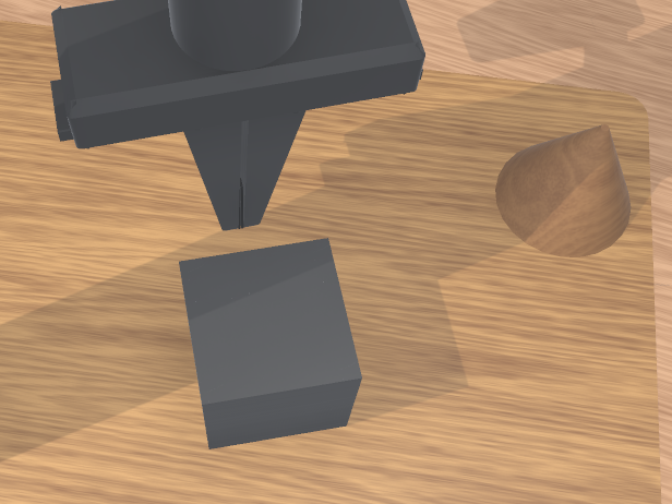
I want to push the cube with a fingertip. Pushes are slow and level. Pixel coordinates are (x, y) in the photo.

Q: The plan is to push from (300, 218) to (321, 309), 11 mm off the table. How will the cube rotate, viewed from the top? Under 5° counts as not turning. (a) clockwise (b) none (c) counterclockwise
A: a
